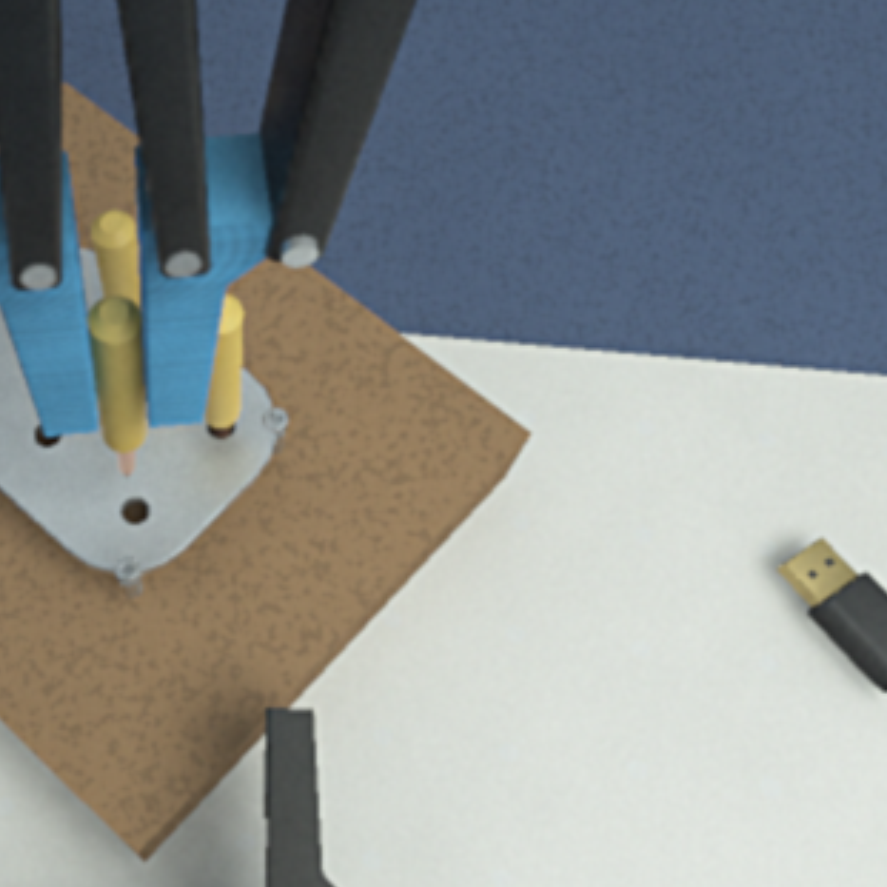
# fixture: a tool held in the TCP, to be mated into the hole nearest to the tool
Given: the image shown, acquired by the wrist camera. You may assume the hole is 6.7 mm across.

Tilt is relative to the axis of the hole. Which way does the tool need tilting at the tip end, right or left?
Right
